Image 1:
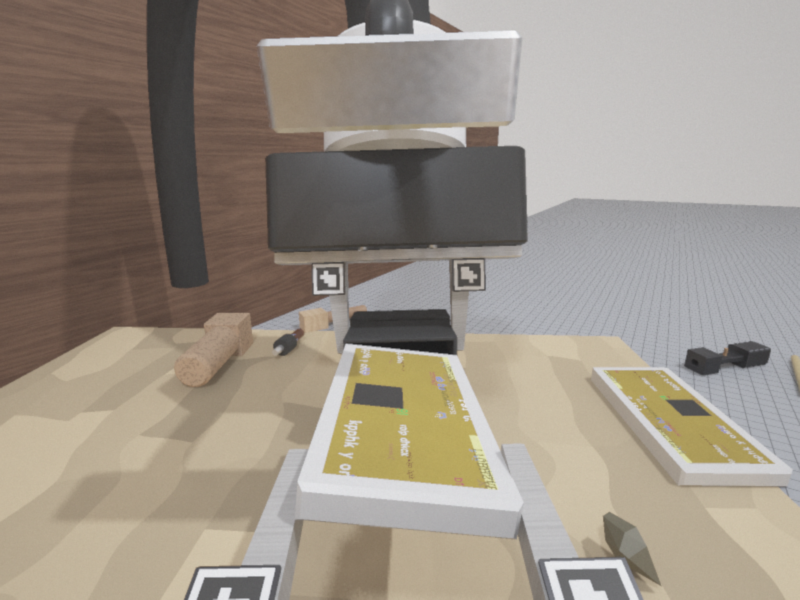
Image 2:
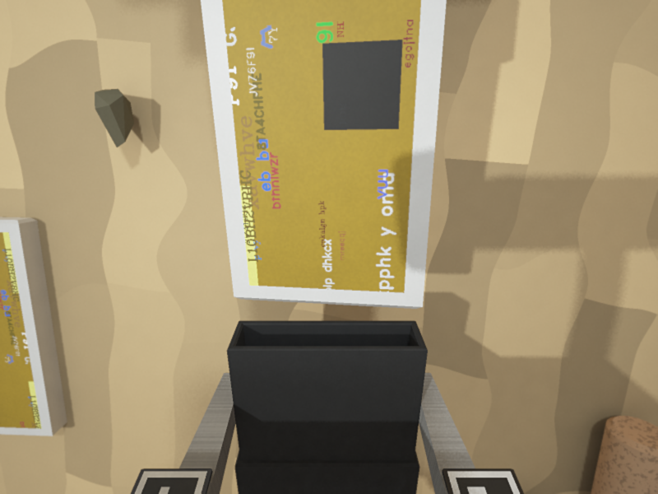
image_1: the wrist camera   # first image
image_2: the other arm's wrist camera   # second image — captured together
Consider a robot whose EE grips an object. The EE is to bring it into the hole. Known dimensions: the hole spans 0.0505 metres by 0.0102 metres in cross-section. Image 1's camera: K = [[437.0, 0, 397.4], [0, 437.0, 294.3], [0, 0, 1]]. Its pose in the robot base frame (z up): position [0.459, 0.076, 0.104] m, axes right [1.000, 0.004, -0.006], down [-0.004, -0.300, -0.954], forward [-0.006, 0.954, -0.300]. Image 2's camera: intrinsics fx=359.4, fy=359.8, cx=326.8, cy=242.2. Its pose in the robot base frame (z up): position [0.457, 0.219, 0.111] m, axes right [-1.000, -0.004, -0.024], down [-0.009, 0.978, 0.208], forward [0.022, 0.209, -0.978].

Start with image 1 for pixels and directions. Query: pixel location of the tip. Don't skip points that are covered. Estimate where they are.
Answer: (400, 358)

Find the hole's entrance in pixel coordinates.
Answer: (400, 352)

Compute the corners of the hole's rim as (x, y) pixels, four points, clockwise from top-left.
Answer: (347, 343), (453, 340), (453, 361), (348, 364)

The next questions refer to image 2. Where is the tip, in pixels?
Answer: (327, 298)

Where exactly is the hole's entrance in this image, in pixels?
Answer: (327, 333)

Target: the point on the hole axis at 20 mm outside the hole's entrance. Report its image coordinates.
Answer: (327, 271)

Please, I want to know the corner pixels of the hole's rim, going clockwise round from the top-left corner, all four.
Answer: (243, 323), (411, 323), (419, 345), (235, 345)

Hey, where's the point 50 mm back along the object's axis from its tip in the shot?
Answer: (323, 101)

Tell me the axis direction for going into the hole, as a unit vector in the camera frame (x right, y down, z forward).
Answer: [0.00, 0.93, 0.36]

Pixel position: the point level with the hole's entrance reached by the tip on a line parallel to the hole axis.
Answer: (327, 334)

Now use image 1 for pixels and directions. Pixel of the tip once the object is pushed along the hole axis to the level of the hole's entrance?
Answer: (400, 351)

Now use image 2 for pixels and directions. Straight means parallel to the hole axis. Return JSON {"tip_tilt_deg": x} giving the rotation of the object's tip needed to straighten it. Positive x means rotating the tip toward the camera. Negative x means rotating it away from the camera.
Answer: {"tip_tilt_deg": -2.6}

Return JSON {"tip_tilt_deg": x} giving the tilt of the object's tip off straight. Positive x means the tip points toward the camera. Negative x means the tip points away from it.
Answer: {"tip_tilt_deg": 2.6}

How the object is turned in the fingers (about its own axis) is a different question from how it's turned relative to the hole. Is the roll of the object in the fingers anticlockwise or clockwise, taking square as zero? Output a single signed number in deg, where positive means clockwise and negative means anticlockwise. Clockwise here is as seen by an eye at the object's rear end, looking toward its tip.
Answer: 8.1

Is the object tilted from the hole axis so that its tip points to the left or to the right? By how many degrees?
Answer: right, 1.0°

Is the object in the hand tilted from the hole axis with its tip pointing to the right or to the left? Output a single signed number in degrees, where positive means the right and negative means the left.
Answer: 1.0

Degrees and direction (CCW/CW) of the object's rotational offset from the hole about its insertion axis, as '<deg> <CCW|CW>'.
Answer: 8.1 CW
